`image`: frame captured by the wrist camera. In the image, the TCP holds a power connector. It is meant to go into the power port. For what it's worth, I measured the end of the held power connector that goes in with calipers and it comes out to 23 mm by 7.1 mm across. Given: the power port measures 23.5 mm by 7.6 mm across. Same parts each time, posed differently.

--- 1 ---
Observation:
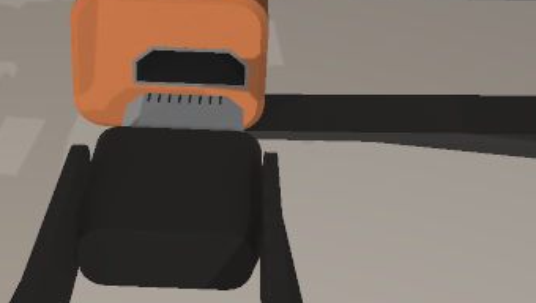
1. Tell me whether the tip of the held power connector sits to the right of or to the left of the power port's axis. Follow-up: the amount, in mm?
0.0 mm

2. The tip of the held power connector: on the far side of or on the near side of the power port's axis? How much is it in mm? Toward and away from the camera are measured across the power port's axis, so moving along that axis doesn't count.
0.0 mm

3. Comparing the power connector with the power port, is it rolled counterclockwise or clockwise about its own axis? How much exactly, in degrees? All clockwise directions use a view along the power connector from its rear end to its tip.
0°
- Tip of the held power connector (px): [185, 109]
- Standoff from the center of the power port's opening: 19.4 mm

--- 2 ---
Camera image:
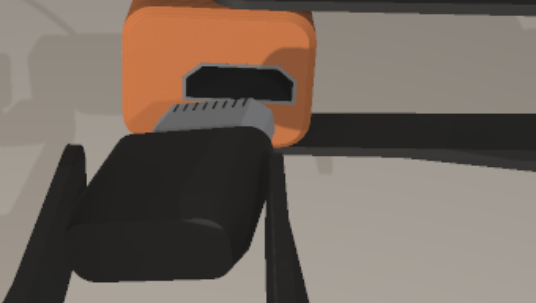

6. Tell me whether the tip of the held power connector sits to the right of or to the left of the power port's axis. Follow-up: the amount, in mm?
Left, 4.6 mm

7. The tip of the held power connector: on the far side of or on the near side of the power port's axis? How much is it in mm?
Near side, 2.1 mm

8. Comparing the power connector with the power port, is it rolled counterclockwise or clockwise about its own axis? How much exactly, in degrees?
Counterclockwise, 12°
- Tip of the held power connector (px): [215, 117]
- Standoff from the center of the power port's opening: 21.7 mm
